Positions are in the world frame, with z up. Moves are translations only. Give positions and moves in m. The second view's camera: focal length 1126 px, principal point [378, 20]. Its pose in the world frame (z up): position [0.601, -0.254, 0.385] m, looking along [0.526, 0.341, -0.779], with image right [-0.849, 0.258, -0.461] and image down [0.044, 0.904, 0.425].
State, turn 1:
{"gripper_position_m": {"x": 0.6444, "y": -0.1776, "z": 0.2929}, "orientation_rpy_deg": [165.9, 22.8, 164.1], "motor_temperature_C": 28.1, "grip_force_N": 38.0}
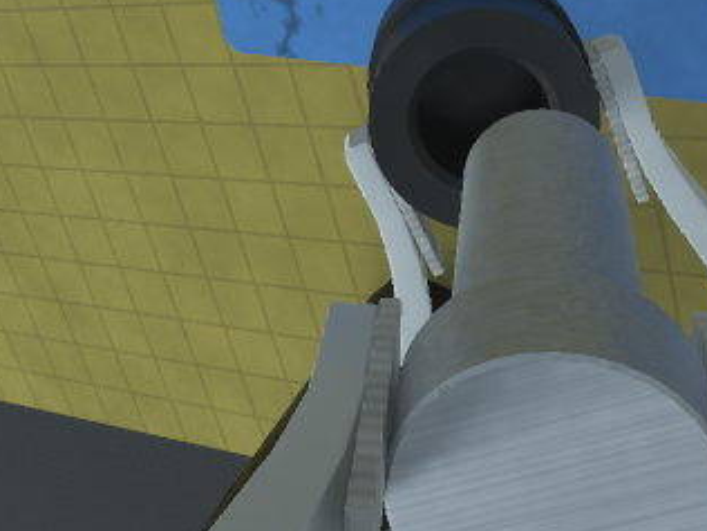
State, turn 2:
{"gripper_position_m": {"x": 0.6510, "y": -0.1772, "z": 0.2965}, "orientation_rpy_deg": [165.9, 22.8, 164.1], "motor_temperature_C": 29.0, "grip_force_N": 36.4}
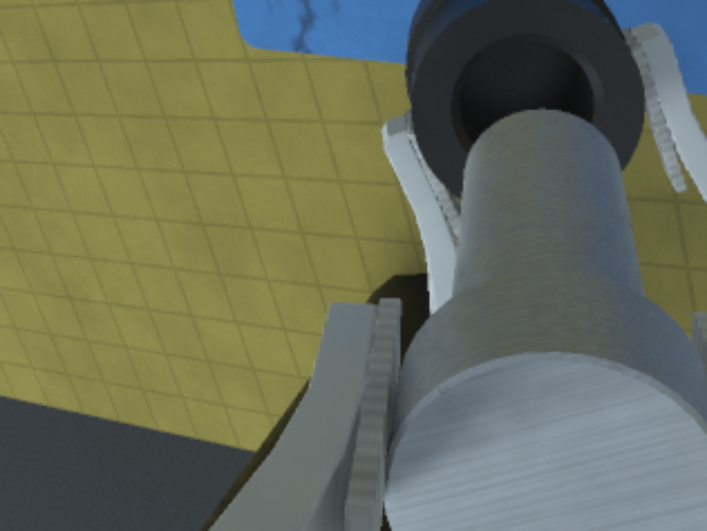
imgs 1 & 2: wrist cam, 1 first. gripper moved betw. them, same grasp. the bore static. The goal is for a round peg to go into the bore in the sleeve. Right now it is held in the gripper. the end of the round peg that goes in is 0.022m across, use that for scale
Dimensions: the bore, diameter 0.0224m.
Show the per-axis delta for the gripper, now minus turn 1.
{"x": 0.0066, "y": 0.0004, "z": 0.0036}

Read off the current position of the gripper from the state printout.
{"x": 0.6510, "y": -0.1772, "z": 0.2965}

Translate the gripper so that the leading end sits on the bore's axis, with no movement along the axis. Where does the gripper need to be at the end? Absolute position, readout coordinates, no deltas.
{"x": 0.6504, "y": -0.1793, "z": 0.2958}

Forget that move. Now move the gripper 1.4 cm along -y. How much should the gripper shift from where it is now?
{"x": 0.0000, "y": -0.0140, "z": 0.0000}
